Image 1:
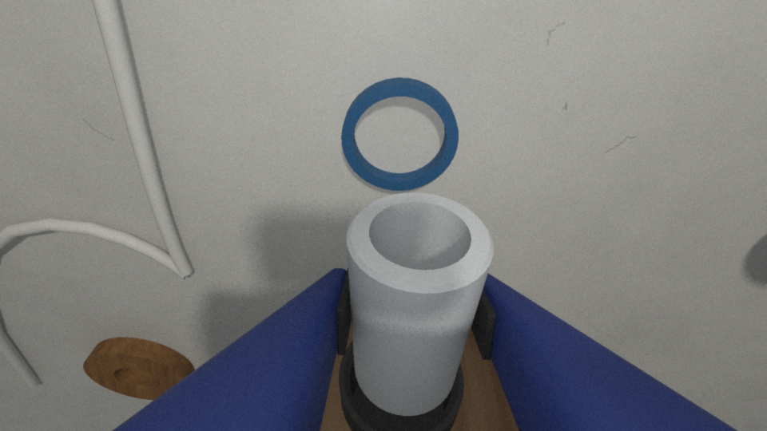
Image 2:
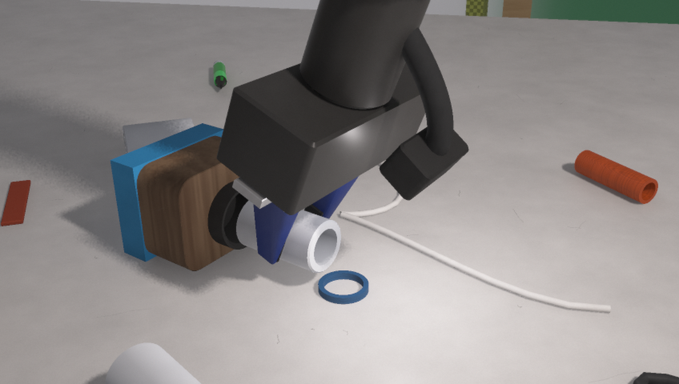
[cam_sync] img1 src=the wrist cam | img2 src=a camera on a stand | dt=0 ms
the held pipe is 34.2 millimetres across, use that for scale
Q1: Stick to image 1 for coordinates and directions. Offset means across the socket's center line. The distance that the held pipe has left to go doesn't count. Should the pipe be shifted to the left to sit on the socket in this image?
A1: Yes
